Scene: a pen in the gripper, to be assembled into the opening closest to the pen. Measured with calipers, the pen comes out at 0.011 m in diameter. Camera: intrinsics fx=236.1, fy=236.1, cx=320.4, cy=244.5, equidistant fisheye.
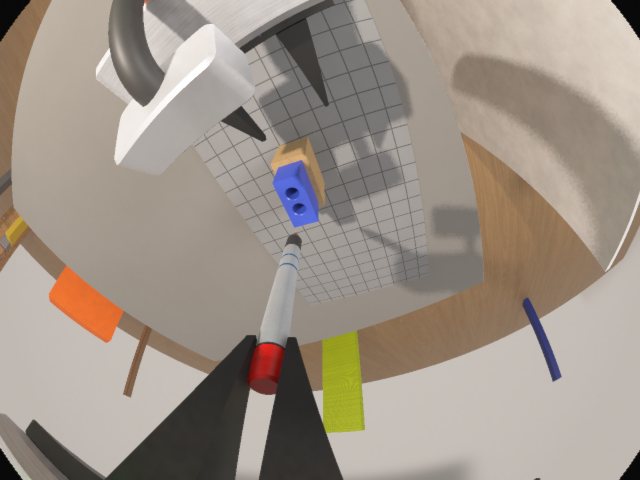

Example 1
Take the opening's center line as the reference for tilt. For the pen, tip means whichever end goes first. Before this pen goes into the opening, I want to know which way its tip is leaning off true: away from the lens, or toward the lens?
Away from the lens
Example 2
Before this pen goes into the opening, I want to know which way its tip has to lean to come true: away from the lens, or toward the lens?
Toward the lens
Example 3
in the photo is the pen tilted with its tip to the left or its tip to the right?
right
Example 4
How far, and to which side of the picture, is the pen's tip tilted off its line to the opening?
2° to the right
